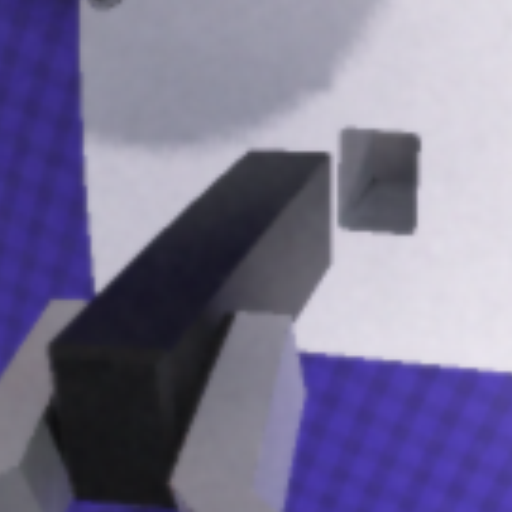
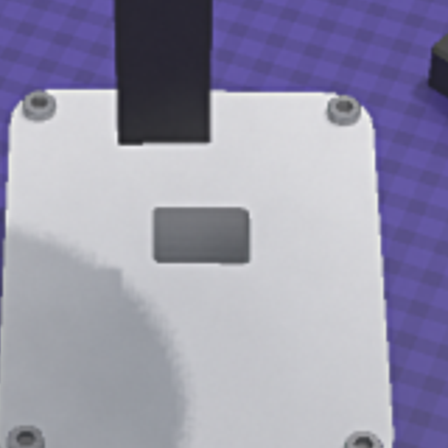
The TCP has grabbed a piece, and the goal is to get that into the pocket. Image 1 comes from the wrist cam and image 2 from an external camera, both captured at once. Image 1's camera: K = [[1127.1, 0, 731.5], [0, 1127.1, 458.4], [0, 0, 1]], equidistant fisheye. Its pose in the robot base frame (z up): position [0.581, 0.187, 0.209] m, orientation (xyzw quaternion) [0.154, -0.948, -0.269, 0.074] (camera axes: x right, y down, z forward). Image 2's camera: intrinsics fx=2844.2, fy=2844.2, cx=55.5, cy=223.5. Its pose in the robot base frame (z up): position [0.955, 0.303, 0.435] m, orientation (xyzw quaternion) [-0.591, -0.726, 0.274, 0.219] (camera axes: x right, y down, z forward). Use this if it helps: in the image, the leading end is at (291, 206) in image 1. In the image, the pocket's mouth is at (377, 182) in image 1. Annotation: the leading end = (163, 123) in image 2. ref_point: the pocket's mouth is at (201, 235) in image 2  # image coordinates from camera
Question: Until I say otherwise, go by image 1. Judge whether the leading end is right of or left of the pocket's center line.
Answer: Left

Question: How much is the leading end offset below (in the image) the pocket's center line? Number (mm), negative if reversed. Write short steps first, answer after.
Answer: Leading end at (291, 206), pocket at (377, 182)
Gap along the axis ≈ 35.3 mm
Pushed straight in, it lands at (353, 135)
Its miss has a component of 48.4 px up in the image
Scale that way ≈ 5.71 px/mm
Offset = 48.4 / 5.71 = 8.5 mm
So: -8.5

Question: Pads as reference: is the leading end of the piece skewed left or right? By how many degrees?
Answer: Left, 2°

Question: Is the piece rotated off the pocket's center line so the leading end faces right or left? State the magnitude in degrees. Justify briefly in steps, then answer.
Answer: Leading end at (291, 206)
50 mm back along its center line: (163, 366)
If it were straight, that would be at (152, 378)
The difference has a component of 13.1 px right
At about 8.7 px/mm, that's 13.1 / 8.7 = 1.5 mm
Its rear end leans asin(1.5 / 50) = 2° that way, so its leading end points left
So: Left, 2°
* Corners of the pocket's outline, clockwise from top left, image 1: (339, 126), (421, 133), (415, 236), (337, 229)
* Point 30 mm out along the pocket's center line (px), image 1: (331, 247)
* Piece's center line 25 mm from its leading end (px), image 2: (162, 20)
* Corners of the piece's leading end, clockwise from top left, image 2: (120, 103), (205, 101), (207, 144), (121, 146)
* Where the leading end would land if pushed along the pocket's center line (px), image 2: (159, 252)

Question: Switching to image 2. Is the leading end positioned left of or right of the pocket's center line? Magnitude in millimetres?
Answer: Left, 7.7 mm

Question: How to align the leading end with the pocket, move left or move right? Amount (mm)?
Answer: Right, 7.7 mm
